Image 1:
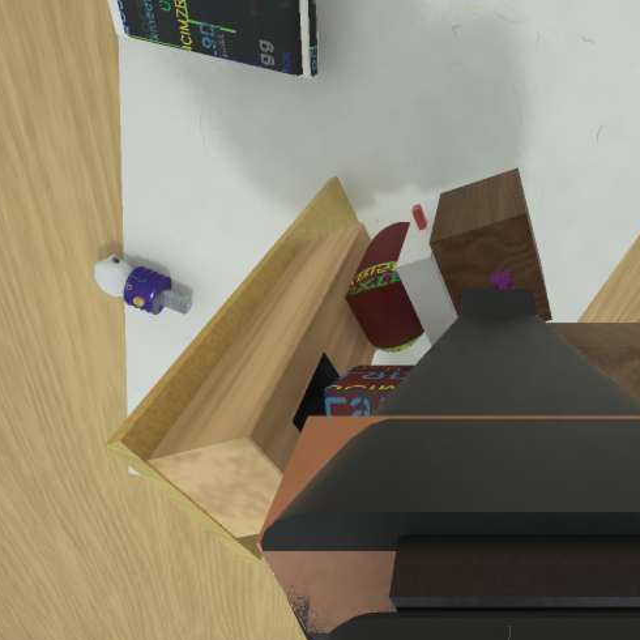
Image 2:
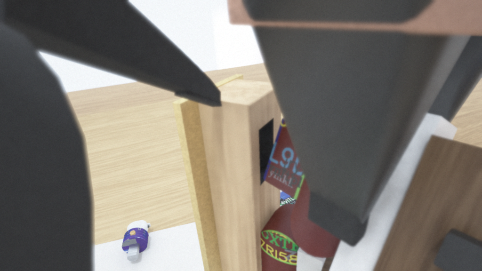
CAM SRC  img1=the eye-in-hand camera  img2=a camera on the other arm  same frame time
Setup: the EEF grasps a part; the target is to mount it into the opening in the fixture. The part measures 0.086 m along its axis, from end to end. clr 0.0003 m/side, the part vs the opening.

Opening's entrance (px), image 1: (323, 403)
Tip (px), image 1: (343, 402)
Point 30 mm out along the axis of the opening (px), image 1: (423, 378)
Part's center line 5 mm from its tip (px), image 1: (361, 402)
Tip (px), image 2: (281, 149)
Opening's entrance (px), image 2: (266, 152)
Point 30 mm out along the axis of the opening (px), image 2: (330, 167)
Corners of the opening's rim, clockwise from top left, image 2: (258, 130), (273, 117), (273, 170), (260, 185)
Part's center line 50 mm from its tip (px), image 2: (395, 201)
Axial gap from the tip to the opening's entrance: 7.3 mm
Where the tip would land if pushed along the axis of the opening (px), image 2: (267, 146)
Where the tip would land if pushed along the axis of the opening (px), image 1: (319, 408)
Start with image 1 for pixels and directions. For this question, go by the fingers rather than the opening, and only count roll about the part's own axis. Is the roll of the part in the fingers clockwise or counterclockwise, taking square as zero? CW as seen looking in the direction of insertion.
Clockwise
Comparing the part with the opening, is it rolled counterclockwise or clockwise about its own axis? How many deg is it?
Clockwise, 25°
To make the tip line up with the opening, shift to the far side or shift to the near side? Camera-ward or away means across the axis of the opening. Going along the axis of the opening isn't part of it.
Far side
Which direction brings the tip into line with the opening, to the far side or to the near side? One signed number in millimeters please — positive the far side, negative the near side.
2.8
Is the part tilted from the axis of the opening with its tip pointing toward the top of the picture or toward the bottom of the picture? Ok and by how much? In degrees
Up, 14°
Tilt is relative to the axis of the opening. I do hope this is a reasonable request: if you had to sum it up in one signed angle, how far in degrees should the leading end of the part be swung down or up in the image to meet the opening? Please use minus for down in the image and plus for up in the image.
-14°
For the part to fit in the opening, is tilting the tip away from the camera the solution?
Yes
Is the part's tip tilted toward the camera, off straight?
Yes.
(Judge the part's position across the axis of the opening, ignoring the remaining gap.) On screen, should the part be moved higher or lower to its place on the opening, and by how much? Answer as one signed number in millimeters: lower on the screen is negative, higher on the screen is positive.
+0.9 mm
